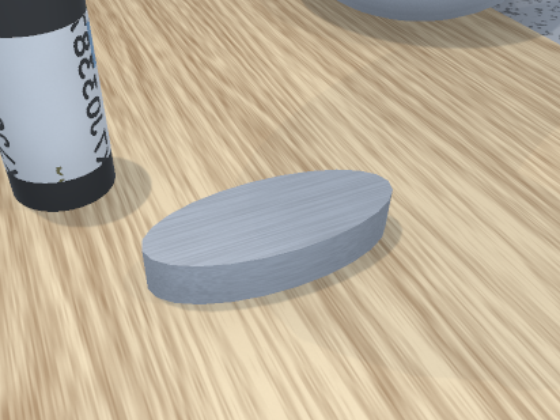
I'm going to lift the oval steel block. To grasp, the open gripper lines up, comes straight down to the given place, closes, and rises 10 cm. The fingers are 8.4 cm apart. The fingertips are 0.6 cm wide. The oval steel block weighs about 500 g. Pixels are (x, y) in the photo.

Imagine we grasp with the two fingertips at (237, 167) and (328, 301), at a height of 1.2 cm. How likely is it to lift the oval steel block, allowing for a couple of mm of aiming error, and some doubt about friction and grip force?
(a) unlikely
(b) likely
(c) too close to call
b
